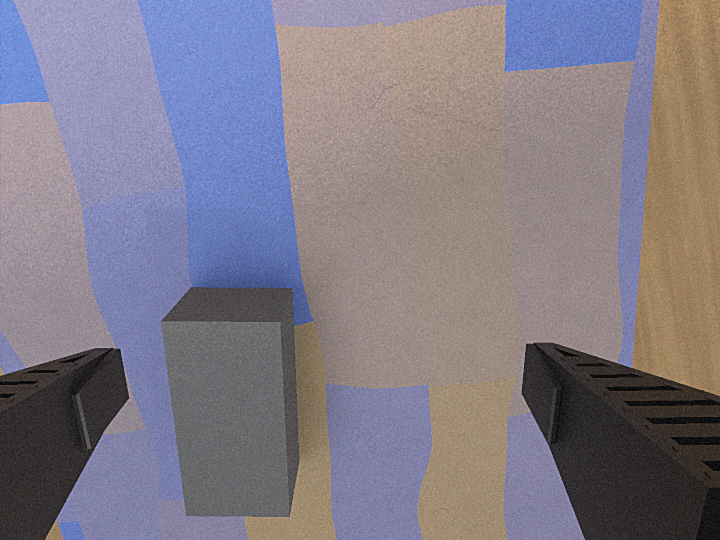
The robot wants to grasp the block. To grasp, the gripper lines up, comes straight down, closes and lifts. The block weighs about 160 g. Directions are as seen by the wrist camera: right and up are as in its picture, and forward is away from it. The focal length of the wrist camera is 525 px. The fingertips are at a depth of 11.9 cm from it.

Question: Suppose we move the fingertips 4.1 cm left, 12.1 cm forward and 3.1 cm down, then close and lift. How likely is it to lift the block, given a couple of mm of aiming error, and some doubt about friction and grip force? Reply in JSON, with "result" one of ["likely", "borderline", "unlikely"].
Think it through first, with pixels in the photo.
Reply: Open fingertips: (153, 388) and (349, 385)
Their height above the table: 2.1 cm
Way in: clear.
The fingers overlap it by 1.8 cm from their tips.
Width at the pads: 4.8 cm
Once gripped, the pads press on it head-on.
Weight: about 160 g
Center of mass: (239, 400), 0.8 cm horizontally from the middle of where it's gripped
The pads can hold that.
Answer: {"result": "likely"}

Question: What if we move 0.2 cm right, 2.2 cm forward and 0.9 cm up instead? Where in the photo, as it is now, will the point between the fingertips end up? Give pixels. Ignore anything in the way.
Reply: (336, 321)

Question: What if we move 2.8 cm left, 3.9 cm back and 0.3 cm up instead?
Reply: (123, 403)

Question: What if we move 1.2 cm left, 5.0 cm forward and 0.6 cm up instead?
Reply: (296, 322)

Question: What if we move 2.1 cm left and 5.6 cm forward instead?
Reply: (273, 338)
